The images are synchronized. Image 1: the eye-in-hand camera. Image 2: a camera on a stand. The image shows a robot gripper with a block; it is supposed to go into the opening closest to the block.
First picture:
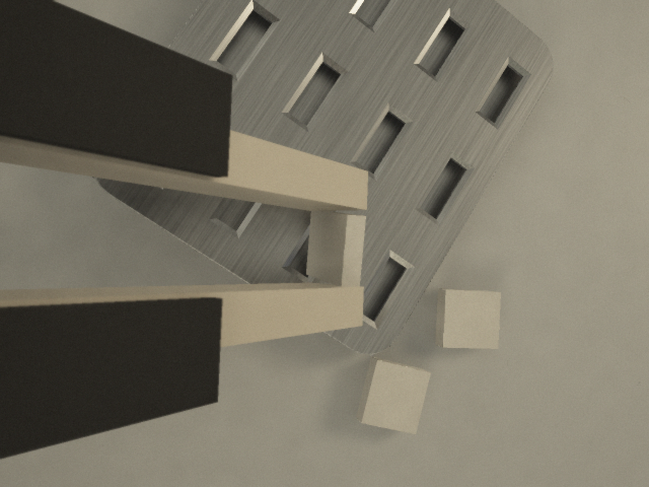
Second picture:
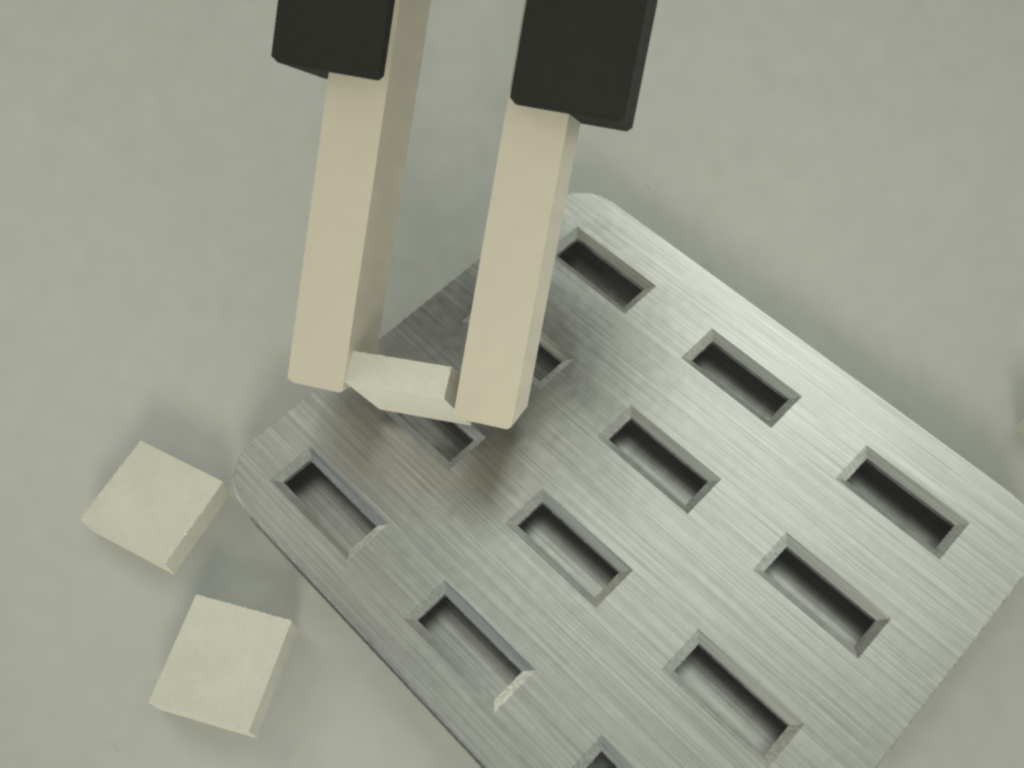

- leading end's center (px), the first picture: [317, 242]
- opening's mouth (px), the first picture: [316, 244]
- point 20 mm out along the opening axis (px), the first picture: [329, 243]
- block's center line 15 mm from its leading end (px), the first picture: [338, 247]
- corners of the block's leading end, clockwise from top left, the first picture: [311, 209], [328, 211], [323, 274], [305, 274]
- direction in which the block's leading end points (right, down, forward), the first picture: [-0.48, -0.12, 0.87]
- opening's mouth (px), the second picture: [427, 417]
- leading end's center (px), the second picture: [428, 403]
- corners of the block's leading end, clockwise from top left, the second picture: [387, 381], [477, 396], [470, 425], [379, 409]
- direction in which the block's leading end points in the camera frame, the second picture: [0.19, 0.27, 0.94]
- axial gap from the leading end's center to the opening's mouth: 5.5 mm
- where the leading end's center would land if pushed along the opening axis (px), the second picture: [430, 414]
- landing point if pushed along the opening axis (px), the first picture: [313, 242]
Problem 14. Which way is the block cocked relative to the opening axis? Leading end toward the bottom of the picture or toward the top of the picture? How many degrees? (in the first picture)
8 degrees up
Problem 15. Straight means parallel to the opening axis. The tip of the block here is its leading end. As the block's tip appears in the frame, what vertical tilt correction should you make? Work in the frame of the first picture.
Tip tilted down
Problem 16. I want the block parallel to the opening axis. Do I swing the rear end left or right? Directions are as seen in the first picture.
left
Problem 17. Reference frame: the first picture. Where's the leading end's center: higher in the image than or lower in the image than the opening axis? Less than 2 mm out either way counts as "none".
none
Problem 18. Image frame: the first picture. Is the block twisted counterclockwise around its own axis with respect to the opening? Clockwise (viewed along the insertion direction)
yes
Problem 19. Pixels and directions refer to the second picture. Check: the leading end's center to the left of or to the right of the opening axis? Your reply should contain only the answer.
right
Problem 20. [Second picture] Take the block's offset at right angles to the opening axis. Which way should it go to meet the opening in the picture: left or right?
Left
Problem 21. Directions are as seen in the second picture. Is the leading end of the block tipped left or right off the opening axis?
right
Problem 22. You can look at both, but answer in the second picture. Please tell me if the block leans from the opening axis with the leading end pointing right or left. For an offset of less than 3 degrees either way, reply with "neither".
right
